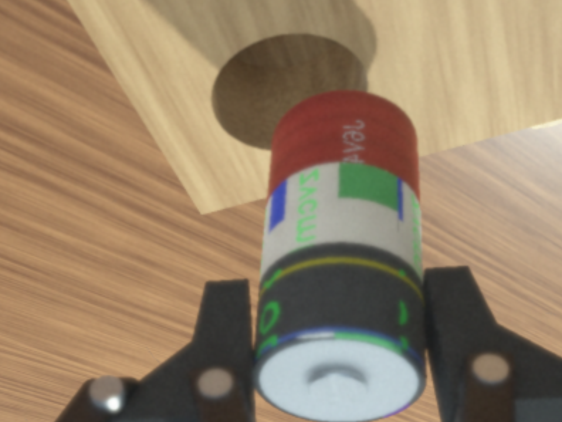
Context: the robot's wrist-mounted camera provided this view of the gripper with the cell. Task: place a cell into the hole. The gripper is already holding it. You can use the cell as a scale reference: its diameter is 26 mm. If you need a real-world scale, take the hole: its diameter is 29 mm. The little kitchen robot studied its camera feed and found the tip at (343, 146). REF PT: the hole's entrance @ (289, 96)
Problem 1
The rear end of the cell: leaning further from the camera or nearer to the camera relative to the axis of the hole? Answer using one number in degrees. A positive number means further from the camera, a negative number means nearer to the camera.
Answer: -5
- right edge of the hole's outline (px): (368, 83)
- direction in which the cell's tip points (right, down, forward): [0.09, -0.84, 0.54]
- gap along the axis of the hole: 11 mm
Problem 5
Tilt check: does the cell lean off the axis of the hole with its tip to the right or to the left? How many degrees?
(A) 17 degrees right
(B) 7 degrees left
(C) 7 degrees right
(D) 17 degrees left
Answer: C
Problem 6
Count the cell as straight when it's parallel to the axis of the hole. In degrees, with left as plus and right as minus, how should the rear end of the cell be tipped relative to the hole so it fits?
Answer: -7°
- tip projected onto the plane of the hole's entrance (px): (337, 101)
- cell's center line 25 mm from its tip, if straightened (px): (360, 259)
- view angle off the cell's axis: 44 degrees
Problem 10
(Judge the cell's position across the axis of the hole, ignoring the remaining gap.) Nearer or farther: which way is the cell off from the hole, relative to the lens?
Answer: Farther
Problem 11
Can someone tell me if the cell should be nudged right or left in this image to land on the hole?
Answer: It should be nudged left.
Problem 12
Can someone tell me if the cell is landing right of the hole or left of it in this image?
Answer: It's landing right of it.
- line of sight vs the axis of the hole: 45 degrees
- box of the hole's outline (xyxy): [211, 33, 367, 151]
